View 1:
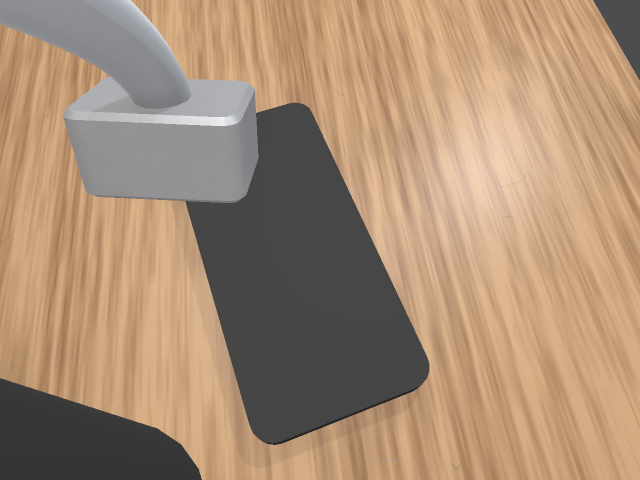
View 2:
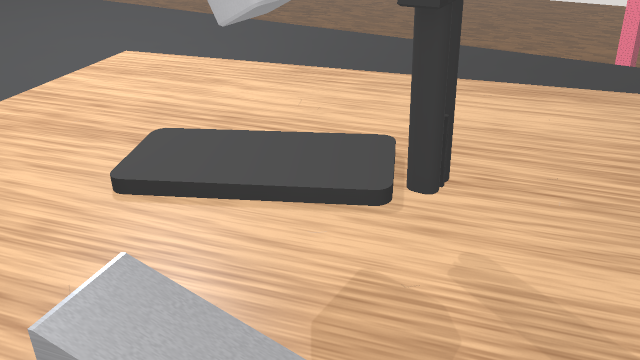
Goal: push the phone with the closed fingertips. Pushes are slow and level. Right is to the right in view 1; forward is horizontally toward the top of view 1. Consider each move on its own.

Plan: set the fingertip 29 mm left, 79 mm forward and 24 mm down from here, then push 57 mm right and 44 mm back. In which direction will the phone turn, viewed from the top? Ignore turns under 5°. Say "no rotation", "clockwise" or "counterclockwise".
counterclockwise

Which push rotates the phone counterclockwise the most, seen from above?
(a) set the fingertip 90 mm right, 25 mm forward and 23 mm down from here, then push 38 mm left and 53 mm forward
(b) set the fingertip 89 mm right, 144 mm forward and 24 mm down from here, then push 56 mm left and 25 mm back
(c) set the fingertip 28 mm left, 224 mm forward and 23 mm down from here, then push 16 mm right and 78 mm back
(c)

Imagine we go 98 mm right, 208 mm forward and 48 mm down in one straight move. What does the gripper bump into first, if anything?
The phone

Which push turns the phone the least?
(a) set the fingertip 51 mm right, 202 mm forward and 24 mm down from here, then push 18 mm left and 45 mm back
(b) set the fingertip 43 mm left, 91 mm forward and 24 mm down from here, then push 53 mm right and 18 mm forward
(b)

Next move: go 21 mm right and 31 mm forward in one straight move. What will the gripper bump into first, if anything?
Nothing

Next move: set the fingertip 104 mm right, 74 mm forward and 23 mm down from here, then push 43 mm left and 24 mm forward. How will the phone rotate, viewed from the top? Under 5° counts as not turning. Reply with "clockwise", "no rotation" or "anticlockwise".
clockwise
